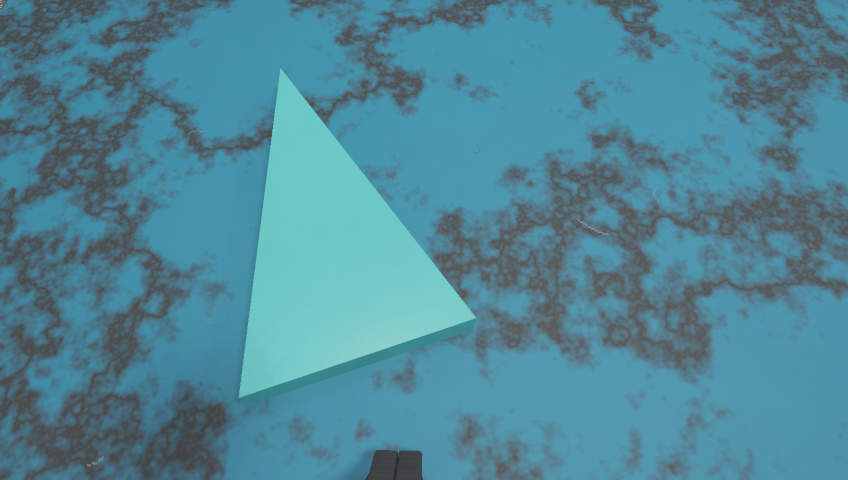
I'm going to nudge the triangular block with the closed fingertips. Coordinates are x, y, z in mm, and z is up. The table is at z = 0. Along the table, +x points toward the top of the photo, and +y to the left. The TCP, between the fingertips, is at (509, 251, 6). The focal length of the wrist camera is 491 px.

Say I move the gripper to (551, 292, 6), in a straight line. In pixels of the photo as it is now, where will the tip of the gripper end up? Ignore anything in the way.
(277, 323)

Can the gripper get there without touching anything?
No.
